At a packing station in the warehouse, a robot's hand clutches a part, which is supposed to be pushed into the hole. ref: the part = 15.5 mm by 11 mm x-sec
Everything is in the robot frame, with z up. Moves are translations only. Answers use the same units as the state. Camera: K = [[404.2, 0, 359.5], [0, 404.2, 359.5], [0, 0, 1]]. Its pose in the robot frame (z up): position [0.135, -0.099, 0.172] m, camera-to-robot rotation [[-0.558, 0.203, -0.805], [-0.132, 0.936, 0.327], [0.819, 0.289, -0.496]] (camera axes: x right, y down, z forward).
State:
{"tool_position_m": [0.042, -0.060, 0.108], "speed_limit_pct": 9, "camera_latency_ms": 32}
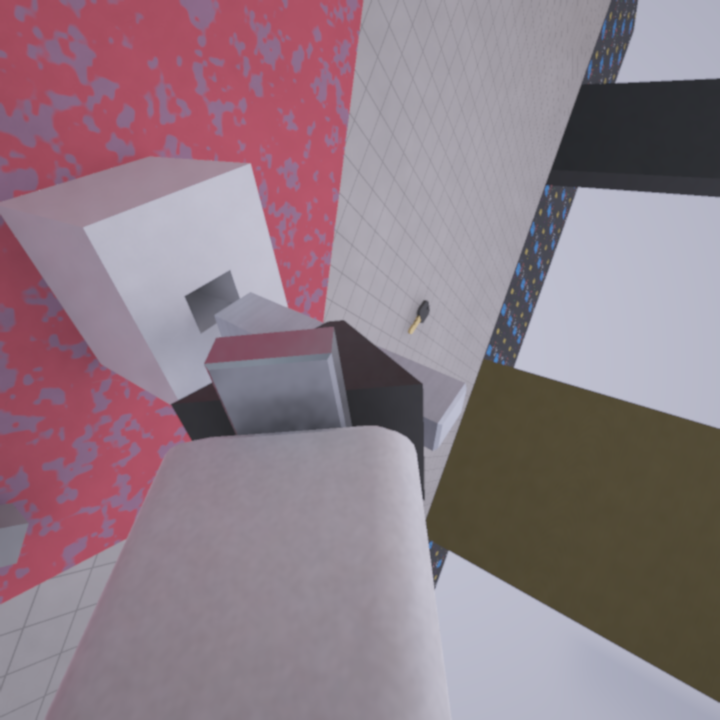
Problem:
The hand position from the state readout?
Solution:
[0.042, -0.060, 0.108]
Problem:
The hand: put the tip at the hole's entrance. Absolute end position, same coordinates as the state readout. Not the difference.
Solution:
[0.043, -0.063, 0.100]
